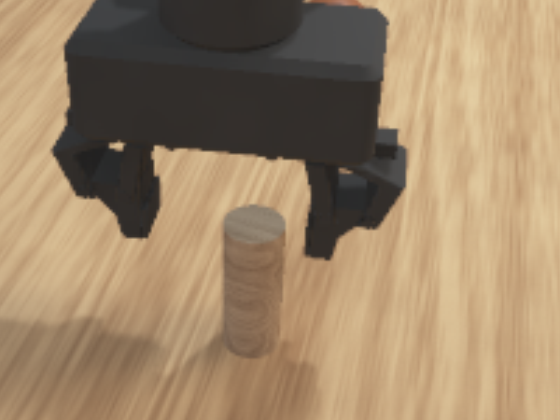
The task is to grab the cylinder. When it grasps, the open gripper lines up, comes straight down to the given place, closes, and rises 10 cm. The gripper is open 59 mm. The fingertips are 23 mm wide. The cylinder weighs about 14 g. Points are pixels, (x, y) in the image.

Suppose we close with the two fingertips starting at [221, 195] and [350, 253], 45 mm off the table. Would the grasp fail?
Yes
